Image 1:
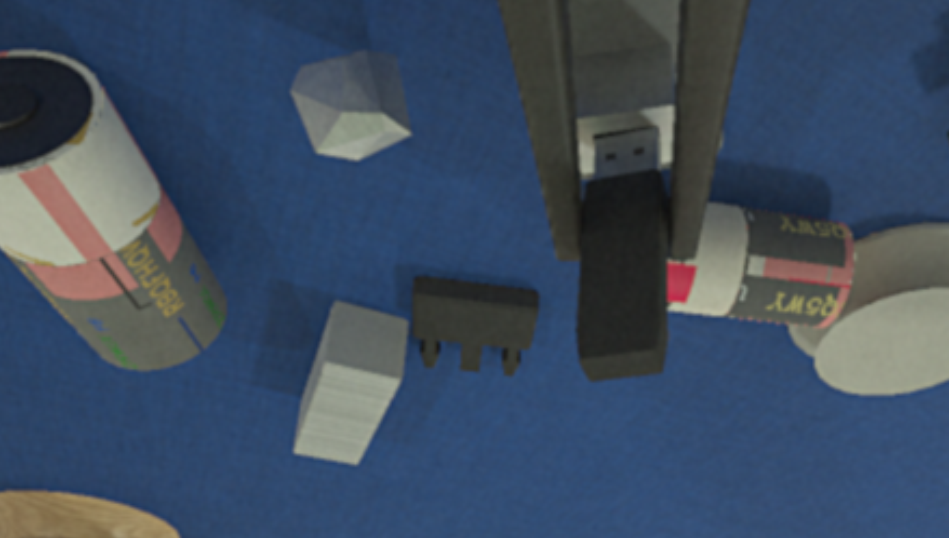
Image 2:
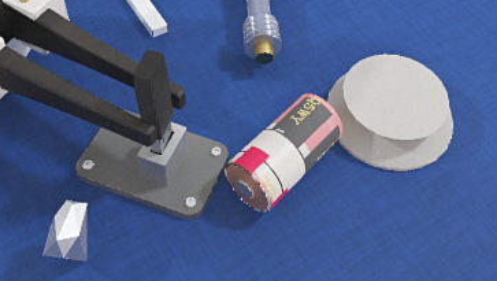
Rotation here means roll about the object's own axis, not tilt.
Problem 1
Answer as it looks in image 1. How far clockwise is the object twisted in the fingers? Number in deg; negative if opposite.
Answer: -14
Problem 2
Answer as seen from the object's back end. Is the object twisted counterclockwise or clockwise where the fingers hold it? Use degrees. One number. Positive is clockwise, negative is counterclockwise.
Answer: -14
